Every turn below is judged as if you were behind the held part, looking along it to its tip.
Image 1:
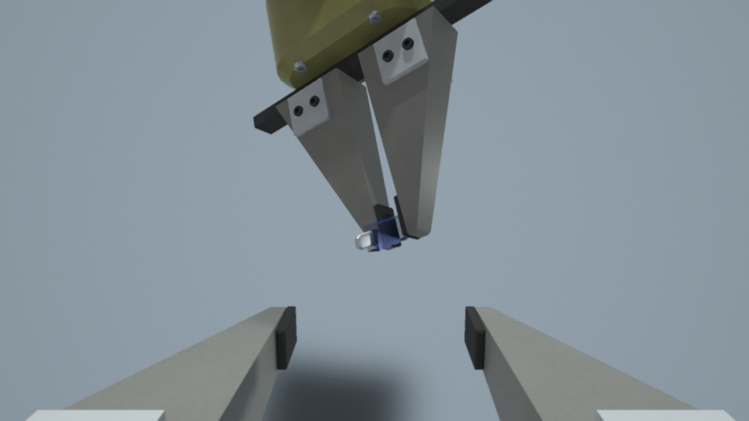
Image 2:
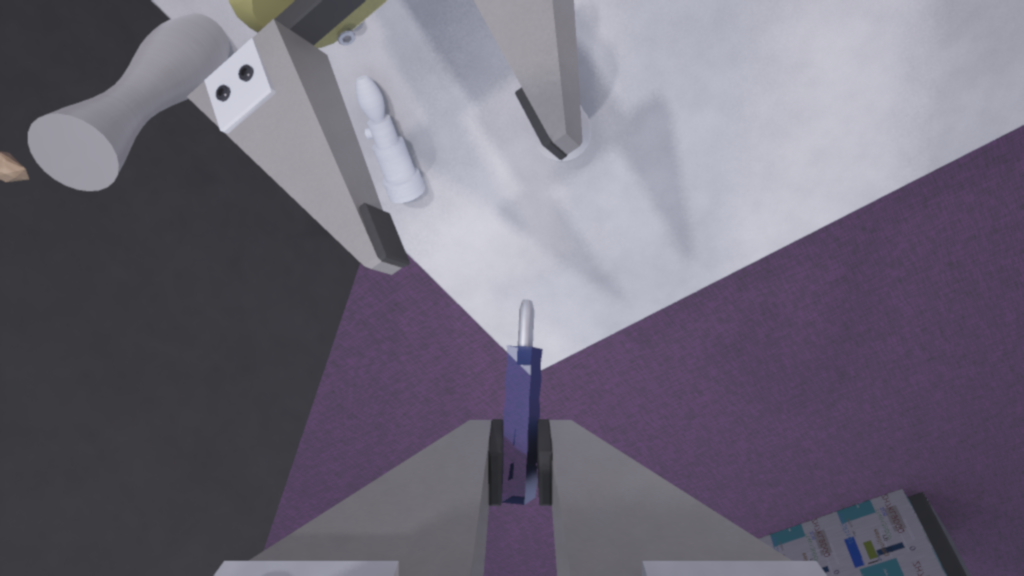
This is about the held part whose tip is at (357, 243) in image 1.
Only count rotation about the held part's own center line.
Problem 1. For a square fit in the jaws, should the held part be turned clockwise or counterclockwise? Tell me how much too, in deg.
Clockwise, 14.6°
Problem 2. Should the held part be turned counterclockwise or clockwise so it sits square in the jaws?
Clockwise
